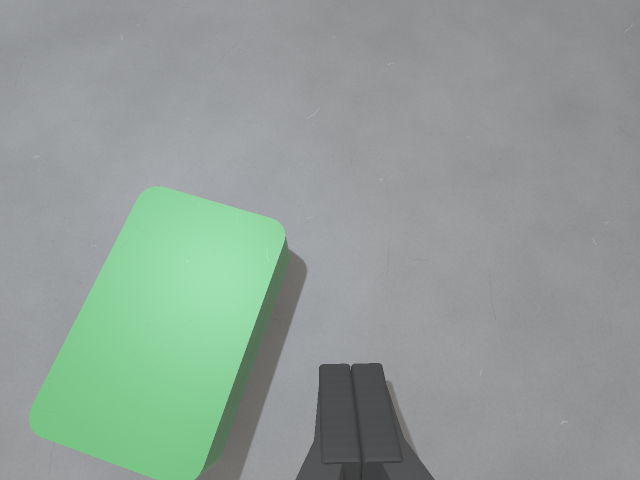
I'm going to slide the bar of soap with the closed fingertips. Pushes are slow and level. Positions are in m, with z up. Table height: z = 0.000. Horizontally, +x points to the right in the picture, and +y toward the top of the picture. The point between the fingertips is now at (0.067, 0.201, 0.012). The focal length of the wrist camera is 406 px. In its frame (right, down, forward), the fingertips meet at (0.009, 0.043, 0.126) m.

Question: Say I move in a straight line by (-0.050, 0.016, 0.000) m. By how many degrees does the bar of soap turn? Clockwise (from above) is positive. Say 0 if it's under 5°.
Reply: 0

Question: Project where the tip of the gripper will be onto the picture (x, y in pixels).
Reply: (194, 324)

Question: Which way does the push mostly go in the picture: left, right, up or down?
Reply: left

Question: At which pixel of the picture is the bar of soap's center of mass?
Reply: (179, 323)

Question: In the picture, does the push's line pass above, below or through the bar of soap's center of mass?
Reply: Through it

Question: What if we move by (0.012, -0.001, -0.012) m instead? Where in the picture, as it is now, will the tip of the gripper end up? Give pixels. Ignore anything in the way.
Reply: (383, 381)

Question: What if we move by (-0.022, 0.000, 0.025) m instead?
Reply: (269, 377)

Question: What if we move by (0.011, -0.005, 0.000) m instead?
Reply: (387, 395)

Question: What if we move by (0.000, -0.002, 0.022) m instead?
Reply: (356, 386)

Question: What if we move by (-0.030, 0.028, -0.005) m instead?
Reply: (261, 293)
